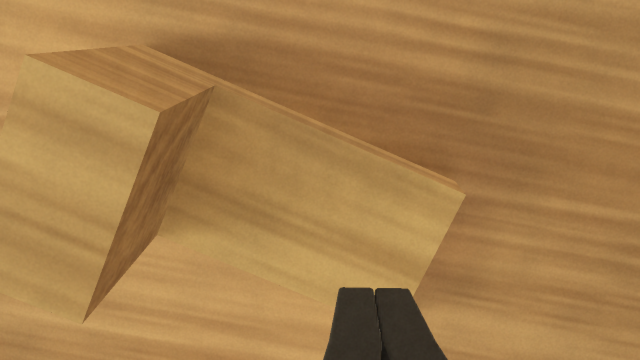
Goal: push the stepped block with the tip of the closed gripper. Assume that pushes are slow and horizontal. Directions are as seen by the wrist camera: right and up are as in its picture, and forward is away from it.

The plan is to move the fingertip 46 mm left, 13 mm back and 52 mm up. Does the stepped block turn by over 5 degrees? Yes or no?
Yes

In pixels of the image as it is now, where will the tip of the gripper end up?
[134, 62]
